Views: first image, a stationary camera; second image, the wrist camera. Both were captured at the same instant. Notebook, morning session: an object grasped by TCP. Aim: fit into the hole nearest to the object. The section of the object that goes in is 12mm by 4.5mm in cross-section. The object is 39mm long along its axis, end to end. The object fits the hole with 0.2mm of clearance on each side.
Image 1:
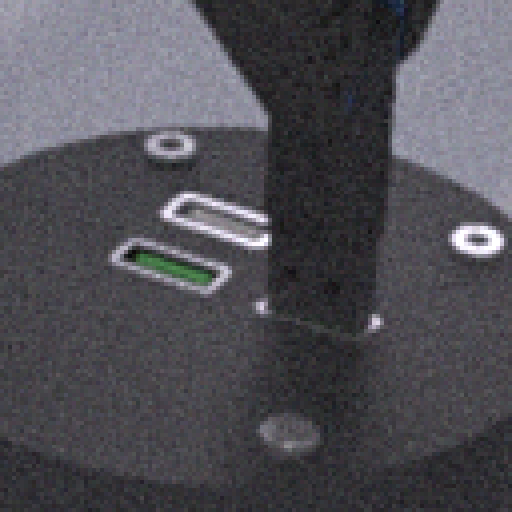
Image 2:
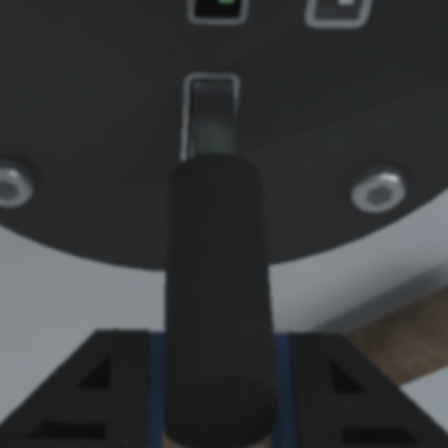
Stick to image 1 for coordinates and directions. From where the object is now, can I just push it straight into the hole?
Yes. It's lined up and straight, so guide it straight in.
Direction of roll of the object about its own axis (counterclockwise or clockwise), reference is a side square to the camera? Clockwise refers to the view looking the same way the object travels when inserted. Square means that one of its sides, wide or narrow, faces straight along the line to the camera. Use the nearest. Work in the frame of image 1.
Clockwise
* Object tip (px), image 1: [319, 312]
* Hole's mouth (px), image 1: [318, 314]
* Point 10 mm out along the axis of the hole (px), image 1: [322, 240]
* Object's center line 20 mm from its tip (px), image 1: [328, 163]
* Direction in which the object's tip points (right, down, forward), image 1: [-0.04, 0.83, 0.56]
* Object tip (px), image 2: [210, 123]
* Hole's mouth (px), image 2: [209, 122]
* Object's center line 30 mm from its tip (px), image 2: [217, 334]
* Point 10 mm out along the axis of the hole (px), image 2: [211, 183]
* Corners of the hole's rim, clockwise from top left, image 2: [190, 77], [234, 78], [225, 162], [186, 161]
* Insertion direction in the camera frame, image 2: [0.01, -0.82, 0.57]
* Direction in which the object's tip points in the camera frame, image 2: [0.01, -0.83, 0.56]
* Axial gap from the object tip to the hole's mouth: 0.2 mm
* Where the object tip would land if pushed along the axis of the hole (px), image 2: [210, 122]
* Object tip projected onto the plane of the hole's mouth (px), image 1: [319, 313]
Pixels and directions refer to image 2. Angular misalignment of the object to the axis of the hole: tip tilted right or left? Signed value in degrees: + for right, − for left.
0
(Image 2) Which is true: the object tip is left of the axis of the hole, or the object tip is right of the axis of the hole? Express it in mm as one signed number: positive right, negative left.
+0.2
